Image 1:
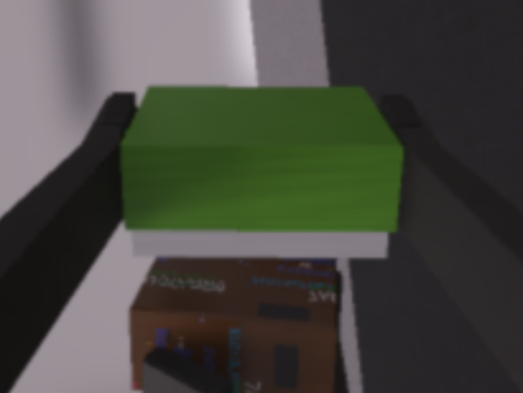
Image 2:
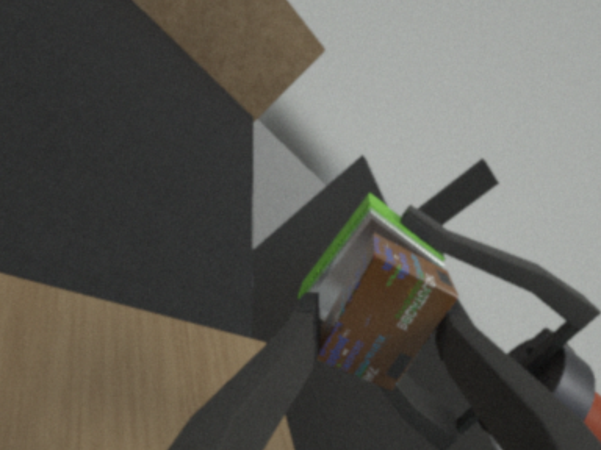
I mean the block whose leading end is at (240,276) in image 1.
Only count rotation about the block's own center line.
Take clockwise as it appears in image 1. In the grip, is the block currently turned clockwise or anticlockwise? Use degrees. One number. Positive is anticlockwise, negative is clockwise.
+27
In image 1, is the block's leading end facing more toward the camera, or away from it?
toward
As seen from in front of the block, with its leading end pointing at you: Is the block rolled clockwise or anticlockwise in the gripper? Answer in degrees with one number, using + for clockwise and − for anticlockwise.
-27
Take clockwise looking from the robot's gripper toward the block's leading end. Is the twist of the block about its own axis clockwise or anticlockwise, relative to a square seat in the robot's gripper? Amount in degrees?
27° clockwise
